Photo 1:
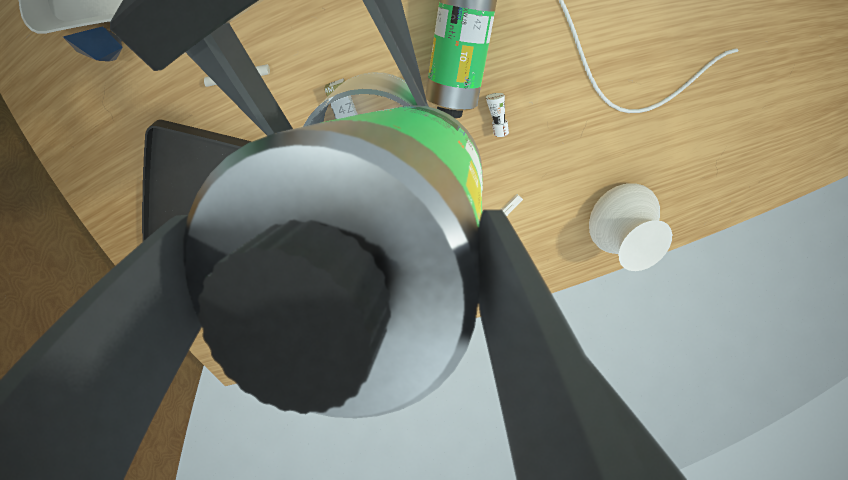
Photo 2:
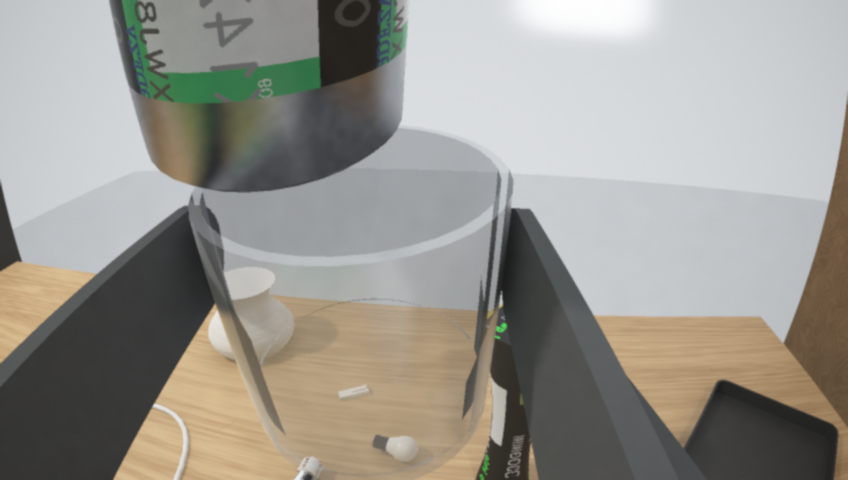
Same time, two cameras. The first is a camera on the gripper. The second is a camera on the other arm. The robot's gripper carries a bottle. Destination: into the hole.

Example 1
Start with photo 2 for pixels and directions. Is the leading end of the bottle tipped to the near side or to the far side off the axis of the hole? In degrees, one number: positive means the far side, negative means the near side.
13

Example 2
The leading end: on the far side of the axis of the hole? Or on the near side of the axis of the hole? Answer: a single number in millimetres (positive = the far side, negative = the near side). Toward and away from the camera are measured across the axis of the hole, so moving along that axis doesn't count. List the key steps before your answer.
Photo 2: leading end at [273, 119], hole at [348, 172]
Photo 1: leading end at [416, 171], hole at [365, 158]
Let g be the gap along the axis, d the offset away from photo 2's camera, and s the offset to the right in photo 2
s ≈ -12.7 mm
In photo 2 it looks 11.8 mm out along the axis: 0.92 g + 0.39 d + 0.03 s = 11.8
In photo 1 it looks 20.0 mm across the axis (right is positive): 0.87 d - 0.49 s = 20.0
Solving: g = 6.5 mm, d = 15.8 mm
=> 15.8

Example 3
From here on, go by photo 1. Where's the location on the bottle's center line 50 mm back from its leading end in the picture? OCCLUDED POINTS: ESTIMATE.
[389, 202]

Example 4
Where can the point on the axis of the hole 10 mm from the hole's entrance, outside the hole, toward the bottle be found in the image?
[362, 166]

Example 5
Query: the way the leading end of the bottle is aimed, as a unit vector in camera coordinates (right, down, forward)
[0.13, -0.32, 0.94]

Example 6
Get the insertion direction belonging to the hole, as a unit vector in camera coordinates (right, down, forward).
[-0.03, -0.47, 0.88]

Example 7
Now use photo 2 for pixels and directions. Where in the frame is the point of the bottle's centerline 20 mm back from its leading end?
[263, 20]

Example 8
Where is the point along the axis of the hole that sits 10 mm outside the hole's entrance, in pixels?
[345, 115]

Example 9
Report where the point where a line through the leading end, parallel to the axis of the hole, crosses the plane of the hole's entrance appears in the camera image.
[277, 150]

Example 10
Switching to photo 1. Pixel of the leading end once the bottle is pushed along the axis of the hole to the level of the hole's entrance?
[416, 165]
